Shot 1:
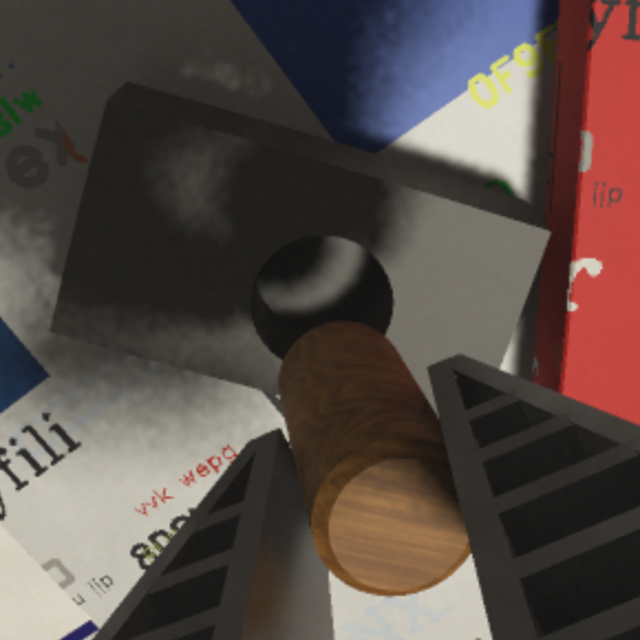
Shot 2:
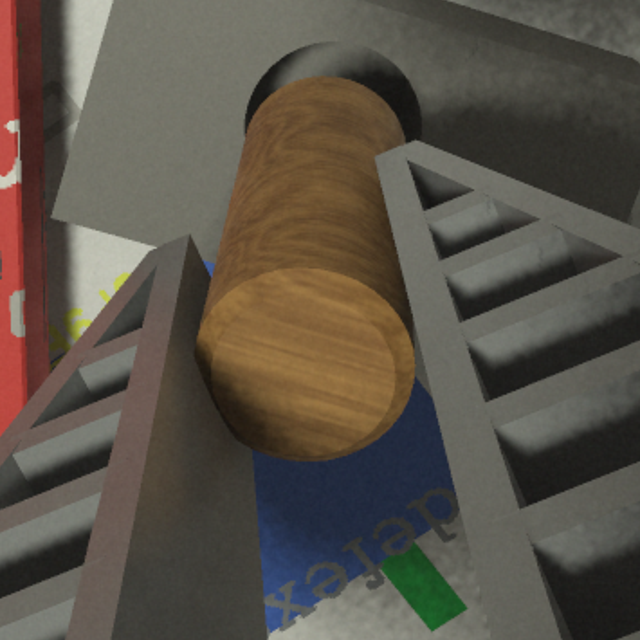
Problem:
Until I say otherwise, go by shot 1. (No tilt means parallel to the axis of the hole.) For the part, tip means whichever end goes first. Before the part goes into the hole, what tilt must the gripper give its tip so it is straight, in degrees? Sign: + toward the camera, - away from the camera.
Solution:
+4°
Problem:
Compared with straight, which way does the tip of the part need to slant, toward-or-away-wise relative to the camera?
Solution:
Toward the camera
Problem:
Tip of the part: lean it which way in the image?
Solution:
Right
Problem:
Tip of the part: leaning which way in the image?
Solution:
Left
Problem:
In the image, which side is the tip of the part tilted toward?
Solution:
Left
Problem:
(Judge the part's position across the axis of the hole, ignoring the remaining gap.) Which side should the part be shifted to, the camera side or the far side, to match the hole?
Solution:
The camera side, 4.7 mm.
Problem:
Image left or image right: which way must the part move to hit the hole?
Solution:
Image left
